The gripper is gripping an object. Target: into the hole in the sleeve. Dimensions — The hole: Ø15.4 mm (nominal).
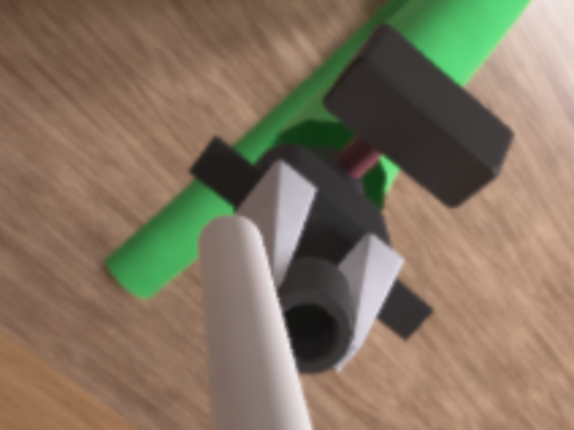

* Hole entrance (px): [306, 333]
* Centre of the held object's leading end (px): [229, 244]
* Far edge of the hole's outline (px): [298, 359]
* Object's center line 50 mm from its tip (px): [249, 359]
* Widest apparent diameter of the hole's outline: 61 px
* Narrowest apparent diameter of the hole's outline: 56 px
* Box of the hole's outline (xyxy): [275, 304, 336, 360]
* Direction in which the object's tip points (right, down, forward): [-0.19, -0.48, 0.86]
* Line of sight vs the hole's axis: 22°
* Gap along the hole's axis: 10.1 mm
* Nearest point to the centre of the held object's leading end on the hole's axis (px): [304, 348]

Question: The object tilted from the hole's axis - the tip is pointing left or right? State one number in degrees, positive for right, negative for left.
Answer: -13

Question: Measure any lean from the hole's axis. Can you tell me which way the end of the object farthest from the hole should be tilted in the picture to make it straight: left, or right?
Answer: Left

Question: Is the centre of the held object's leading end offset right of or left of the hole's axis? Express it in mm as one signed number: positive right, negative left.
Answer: -23.1

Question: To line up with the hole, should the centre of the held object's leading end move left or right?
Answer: Right

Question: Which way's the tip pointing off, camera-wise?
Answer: Toward the camera.

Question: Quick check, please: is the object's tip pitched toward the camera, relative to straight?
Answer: Yes

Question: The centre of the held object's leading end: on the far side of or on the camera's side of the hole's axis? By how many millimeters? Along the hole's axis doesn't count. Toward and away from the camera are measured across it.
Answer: Camera's side, 20.5 mm

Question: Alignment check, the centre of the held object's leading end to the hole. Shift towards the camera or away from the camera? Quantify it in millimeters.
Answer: Away, 20.5 mm
